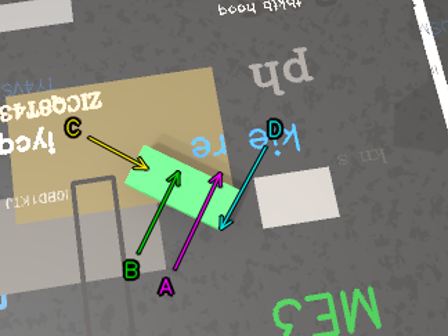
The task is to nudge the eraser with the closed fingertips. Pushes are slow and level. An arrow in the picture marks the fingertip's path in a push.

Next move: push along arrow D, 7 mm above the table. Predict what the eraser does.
It slides, and turns clockwise by about 50° (seen from above).
